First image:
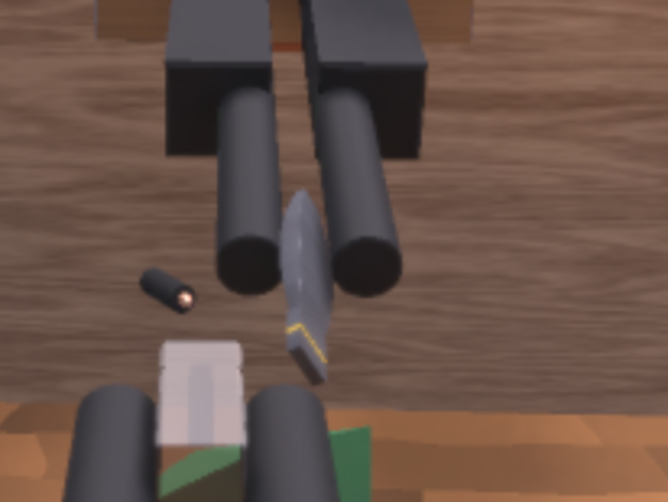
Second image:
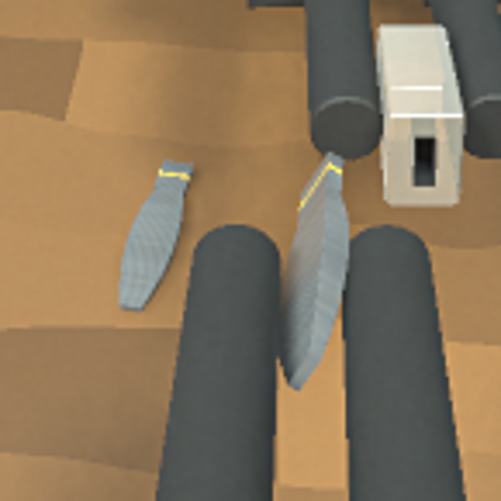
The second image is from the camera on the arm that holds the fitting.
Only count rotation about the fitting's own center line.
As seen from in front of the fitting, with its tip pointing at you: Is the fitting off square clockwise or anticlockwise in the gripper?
anticlockwise
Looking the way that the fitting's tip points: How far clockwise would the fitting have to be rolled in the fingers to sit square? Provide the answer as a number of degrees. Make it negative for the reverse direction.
-31
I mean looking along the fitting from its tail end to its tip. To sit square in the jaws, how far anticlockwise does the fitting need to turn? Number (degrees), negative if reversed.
31
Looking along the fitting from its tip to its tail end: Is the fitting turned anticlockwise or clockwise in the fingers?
anticlockwise
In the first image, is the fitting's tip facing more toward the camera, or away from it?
toward
